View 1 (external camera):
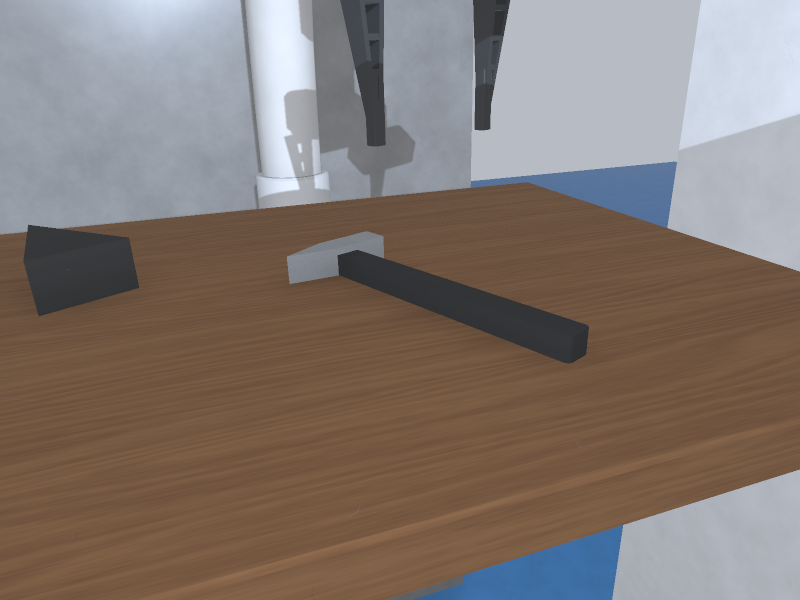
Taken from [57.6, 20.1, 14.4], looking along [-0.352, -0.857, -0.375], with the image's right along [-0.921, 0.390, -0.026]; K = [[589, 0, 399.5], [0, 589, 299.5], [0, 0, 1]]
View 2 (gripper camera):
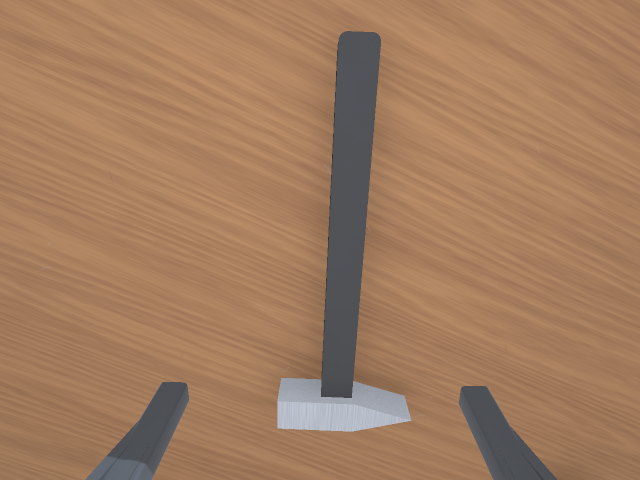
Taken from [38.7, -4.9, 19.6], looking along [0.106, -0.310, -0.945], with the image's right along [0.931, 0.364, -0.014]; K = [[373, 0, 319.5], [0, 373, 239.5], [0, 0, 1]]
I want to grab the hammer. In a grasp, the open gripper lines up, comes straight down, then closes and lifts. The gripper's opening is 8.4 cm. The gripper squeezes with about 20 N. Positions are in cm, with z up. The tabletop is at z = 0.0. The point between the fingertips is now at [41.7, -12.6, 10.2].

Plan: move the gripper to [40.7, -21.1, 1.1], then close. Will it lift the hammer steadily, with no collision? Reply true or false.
false

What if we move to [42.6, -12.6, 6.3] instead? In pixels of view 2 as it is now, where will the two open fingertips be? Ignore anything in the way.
[243, 331] and [447, 333]

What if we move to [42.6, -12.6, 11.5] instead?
[203, 432] and [502, 436]
